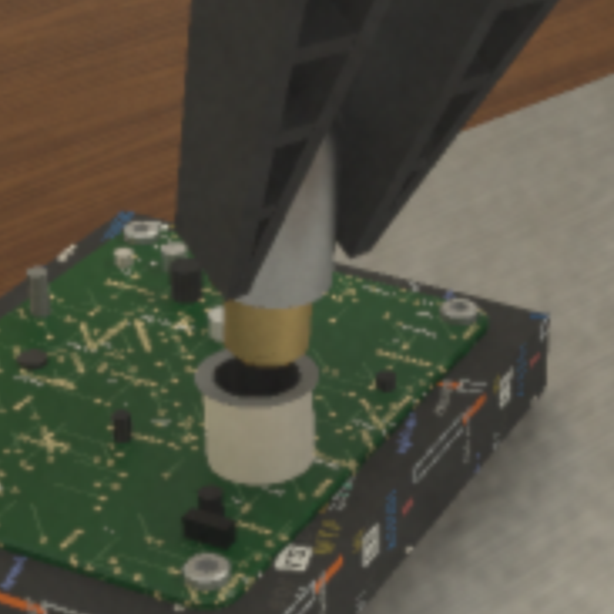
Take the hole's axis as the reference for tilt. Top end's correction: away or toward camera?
away
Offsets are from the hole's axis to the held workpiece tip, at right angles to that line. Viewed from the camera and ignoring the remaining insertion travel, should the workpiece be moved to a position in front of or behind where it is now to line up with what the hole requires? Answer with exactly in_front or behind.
behind
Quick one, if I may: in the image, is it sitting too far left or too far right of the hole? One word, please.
right
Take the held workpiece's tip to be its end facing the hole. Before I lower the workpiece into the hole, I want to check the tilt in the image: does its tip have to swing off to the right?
Yes
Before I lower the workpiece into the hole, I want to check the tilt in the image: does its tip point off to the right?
No
